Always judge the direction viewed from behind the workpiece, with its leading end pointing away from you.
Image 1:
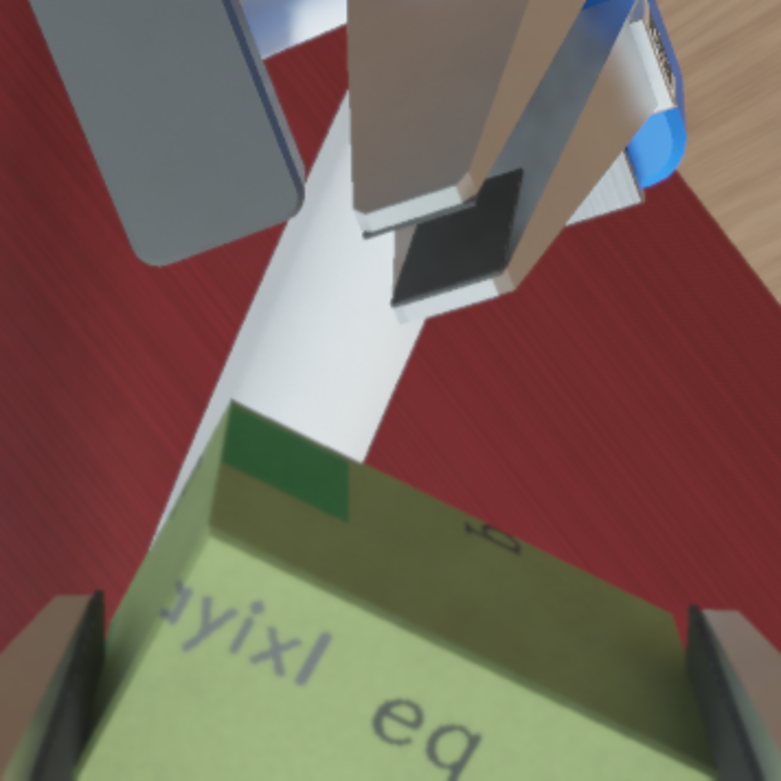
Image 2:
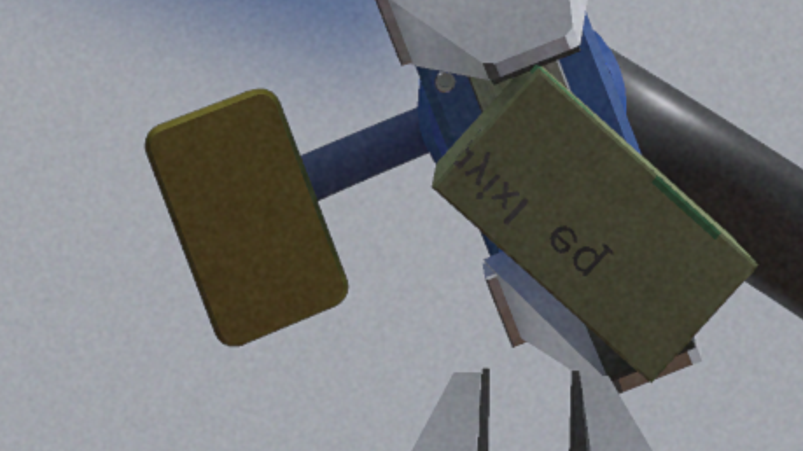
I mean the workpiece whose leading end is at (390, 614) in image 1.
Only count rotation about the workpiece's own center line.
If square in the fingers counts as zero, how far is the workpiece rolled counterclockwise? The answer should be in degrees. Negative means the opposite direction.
-27
